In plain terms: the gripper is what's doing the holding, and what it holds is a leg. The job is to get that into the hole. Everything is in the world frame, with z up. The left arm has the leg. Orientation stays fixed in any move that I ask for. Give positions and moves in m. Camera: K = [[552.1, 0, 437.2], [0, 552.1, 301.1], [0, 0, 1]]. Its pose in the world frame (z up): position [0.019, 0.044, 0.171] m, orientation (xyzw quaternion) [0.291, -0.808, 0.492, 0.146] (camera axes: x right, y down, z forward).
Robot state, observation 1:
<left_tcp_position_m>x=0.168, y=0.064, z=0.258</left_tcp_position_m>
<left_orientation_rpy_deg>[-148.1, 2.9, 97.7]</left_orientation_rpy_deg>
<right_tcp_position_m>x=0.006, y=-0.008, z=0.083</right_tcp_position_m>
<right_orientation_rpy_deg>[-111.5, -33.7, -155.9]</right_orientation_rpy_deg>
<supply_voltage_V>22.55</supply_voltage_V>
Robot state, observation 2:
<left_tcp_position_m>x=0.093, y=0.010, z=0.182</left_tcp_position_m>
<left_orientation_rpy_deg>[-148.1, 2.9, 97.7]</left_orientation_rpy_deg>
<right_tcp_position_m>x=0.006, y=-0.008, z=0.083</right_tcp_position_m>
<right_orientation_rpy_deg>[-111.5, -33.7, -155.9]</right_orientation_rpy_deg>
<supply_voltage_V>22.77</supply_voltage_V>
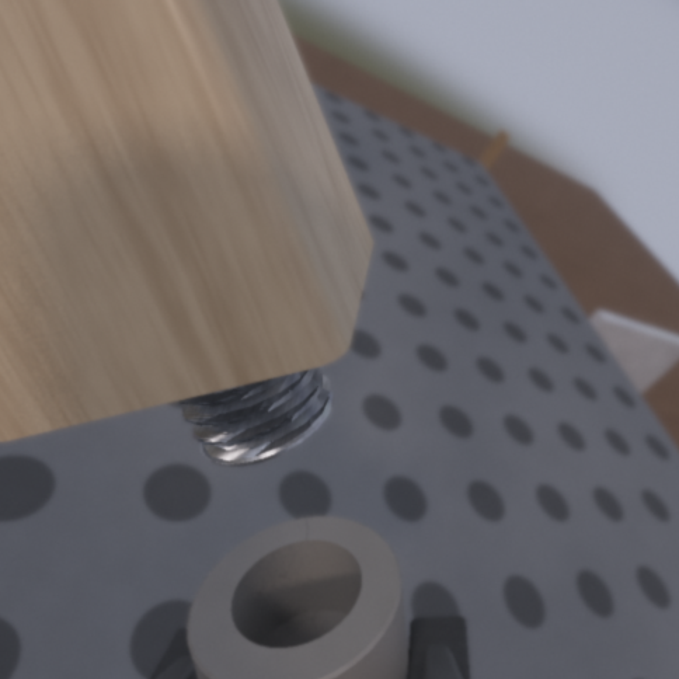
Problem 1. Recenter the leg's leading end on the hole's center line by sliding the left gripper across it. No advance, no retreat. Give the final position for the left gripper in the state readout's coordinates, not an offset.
x=0.093, y=0.010, z=0.182
